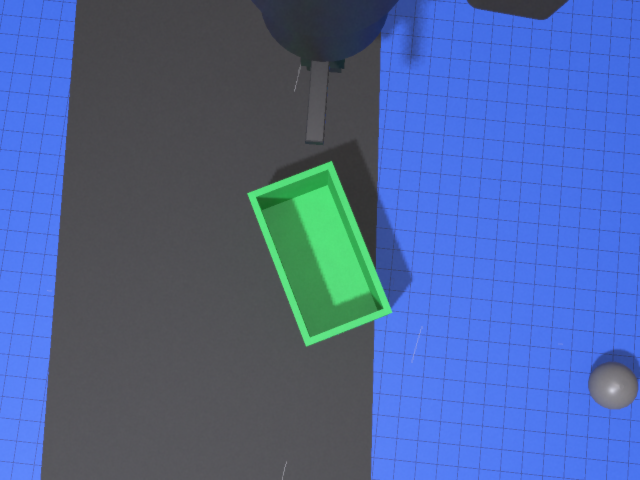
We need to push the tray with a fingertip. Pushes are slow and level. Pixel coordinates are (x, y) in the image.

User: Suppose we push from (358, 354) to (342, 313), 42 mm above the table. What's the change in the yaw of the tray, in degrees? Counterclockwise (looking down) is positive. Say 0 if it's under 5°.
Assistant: 0
